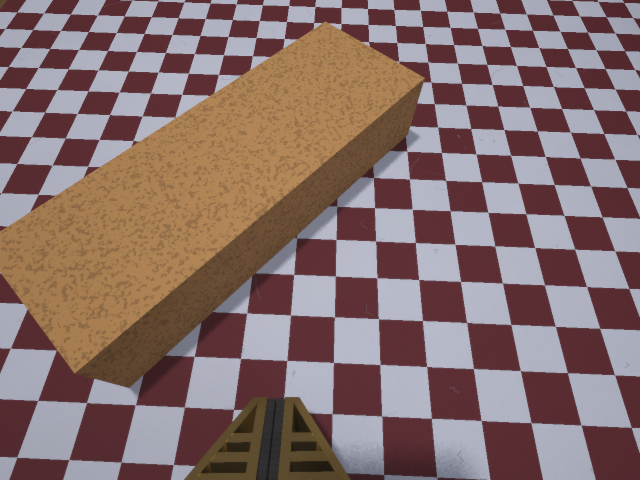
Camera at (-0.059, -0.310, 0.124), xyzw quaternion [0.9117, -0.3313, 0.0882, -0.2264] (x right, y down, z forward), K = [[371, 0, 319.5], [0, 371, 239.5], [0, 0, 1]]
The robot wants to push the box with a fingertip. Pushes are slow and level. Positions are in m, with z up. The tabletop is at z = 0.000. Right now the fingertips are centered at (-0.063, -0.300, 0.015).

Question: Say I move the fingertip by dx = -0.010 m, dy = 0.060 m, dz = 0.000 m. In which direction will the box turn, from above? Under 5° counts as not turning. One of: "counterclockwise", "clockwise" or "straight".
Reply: clockwise

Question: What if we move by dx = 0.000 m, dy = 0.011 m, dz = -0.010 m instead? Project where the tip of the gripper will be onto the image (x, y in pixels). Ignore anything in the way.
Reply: (259, 388)

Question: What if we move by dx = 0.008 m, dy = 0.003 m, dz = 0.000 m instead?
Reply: (293, 388)
